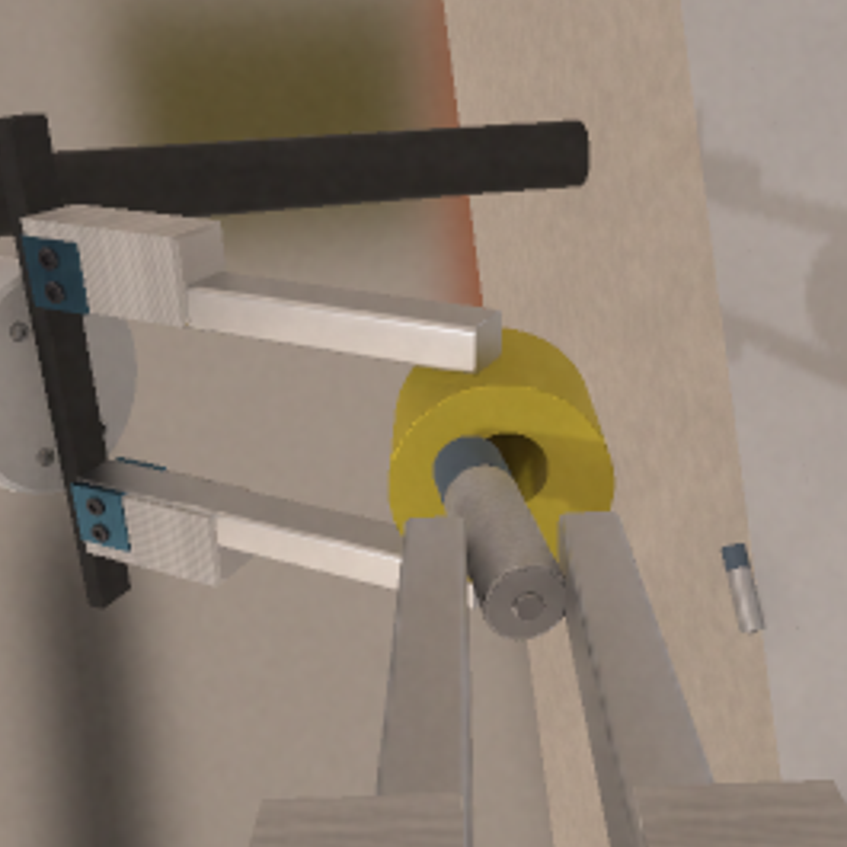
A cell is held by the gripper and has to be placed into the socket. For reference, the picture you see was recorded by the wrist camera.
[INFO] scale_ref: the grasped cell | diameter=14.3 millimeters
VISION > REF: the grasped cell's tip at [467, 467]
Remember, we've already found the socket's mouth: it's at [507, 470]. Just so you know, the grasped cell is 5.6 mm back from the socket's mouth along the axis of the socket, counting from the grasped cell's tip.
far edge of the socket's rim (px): [510, 506]
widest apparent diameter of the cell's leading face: 71 px
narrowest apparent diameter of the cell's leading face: 62 px
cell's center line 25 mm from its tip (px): [493, 527]
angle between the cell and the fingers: 11°
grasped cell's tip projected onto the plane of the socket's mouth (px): [466, 455]
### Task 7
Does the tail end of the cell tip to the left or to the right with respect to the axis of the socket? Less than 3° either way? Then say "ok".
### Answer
right
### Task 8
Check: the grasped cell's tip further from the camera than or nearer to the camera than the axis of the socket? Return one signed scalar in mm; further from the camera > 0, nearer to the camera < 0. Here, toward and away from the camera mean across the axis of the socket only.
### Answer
-4.3
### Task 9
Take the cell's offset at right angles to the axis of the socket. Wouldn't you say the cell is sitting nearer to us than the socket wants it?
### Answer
Yes
